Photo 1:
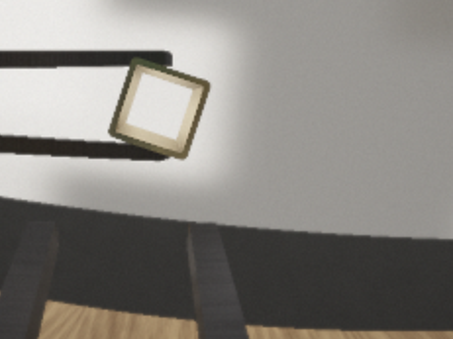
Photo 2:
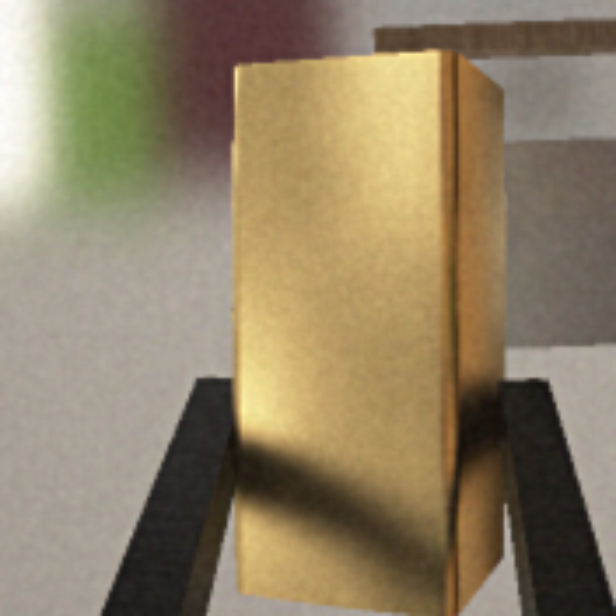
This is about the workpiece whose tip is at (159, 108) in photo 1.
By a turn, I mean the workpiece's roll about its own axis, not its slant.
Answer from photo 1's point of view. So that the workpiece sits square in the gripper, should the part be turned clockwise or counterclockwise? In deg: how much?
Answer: 17.5 degrees counterclockwise
